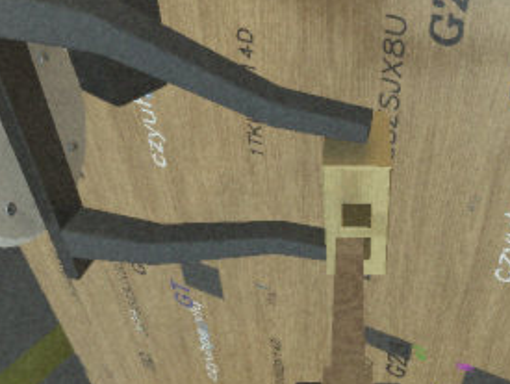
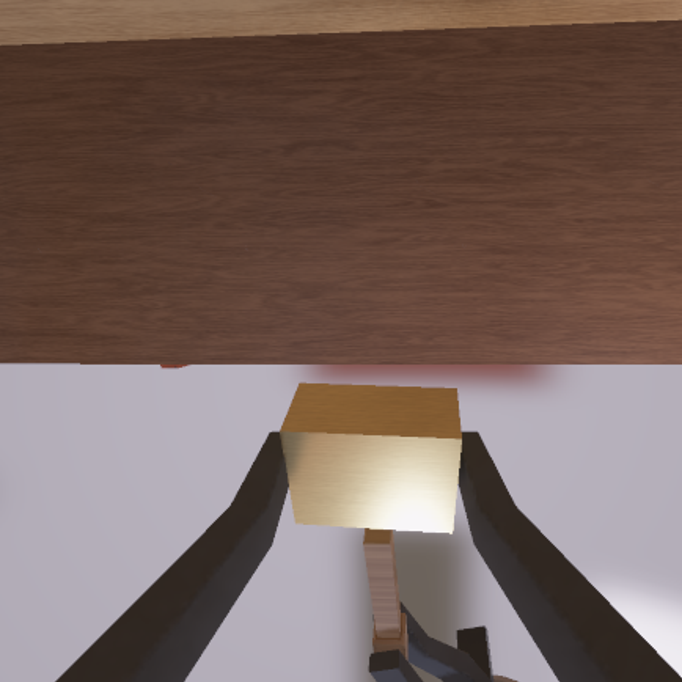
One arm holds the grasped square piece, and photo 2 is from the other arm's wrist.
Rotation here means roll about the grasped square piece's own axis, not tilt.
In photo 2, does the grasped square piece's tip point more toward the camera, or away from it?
Toward
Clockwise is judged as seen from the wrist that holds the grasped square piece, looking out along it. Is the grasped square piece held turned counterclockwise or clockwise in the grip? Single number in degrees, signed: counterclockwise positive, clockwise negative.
0
